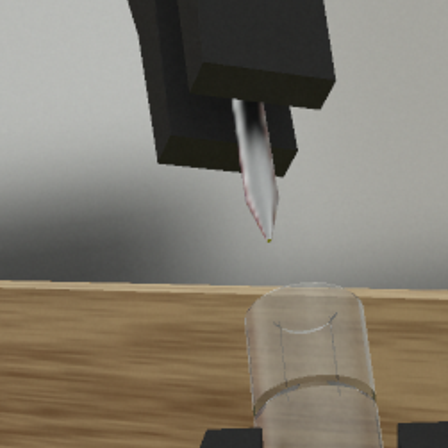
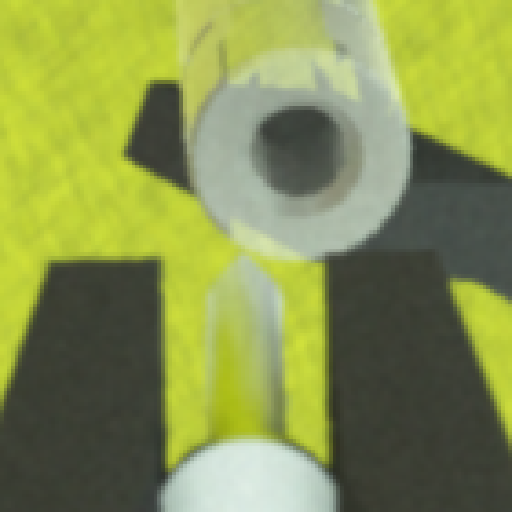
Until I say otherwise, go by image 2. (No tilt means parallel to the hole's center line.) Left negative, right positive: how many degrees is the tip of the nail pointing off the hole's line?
2°
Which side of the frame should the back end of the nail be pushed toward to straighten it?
Right
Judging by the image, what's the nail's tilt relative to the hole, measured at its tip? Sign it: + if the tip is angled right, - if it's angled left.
2°
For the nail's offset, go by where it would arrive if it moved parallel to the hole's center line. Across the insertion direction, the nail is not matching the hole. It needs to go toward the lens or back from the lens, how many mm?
Toward the lens, 1.2 mm.
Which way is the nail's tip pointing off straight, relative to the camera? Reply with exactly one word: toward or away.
toward
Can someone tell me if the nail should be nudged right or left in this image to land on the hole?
It should be nudged right.
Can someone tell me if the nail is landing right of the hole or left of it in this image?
It's landing left of it.
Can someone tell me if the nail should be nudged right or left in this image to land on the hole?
It should be nudged right.
